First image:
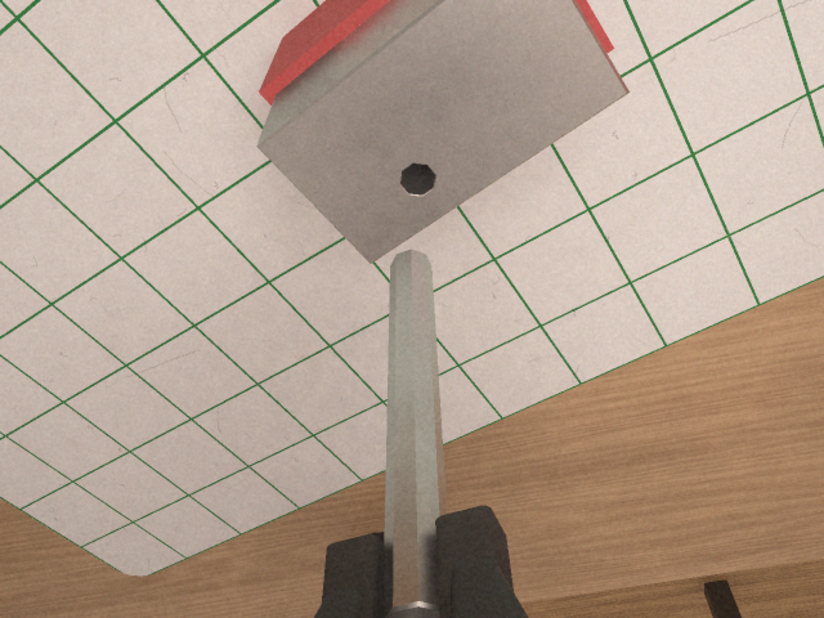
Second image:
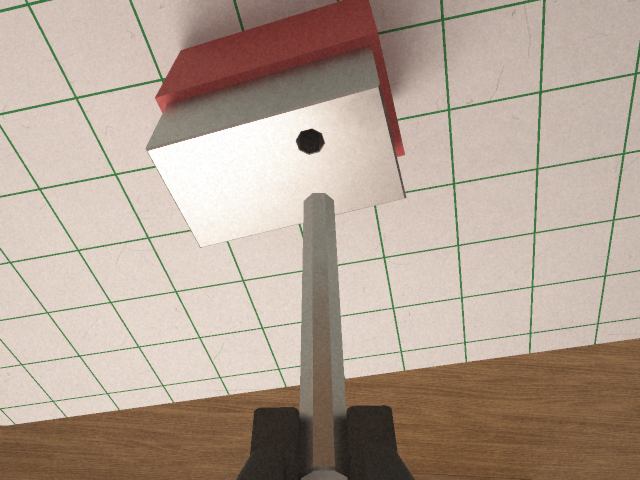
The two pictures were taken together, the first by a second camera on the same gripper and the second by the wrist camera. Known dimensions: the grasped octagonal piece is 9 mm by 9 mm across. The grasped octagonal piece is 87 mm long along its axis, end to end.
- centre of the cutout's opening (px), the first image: [417, 180]
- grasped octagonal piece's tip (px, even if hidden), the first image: [411, 265]
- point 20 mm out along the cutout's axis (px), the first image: [419, 216]
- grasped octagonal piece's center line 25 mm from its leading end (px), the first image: [412, 334]
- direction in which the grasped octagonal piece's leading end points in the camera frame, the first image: [-0.01, -0.61, 0.79]
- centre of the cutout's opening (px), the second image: [310, 141]
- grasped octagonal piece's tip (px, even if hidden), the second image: [318, 204]
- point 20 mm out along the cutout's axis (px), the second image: [310, 171]
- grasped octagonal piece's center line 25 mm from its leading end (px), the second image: [319, 258]
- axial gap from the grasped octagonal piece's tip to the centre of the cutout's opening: 40.2 mm
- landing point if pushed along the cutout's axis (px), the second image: [318, 140]
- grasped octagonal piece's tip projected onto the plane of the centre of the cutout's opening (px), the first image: [409, 184]

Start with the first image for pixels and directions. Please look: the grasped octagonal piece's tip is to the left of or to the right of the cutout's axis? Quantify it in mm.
2.4 mm left

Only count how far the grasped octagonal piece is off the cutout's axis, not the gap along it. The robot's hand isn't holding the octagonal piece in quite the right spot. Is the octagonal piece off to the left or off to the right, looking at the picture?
It's off to the left.

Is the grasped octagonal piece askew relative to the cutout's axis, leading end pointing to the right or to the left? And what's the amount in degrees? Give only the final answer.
0°

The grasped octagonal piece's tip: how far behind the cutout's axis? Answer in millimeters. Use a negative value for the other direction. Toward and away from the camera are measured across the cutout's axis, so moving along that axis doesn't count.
1.4

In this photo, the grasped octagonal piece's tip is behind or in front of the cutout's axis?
behind
